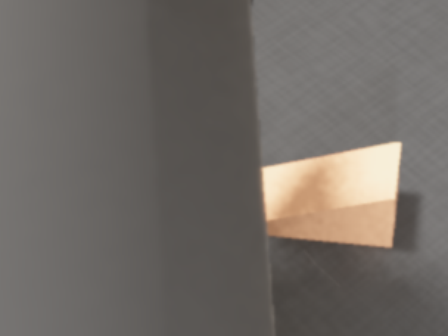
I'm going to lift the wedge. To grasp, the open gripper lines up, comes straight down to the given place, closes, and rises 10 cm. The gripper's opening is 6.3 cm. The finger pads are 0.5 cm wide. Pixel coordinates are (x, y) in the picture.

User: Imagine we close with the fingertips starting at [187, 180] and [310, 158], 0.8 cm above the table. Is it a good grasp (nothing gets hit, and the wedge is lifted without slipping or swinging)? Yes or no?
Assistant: No
